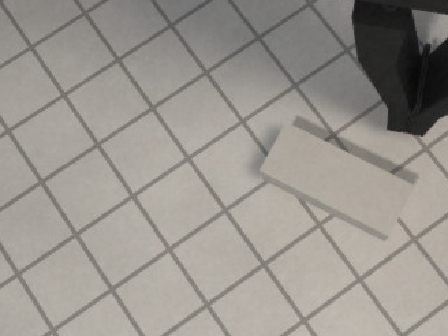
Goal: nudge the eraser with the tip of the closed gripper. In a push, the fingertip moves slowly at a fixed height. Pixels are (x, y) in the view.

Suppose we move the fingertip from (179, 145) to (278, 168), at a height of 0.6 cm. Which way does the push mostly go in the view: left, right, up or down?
right

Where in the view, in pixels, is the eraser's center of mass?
(335, 182)

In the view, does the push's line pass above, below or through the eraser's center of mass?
Through it

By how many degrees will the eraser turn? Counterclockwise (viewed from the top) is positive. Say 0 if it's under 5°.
0
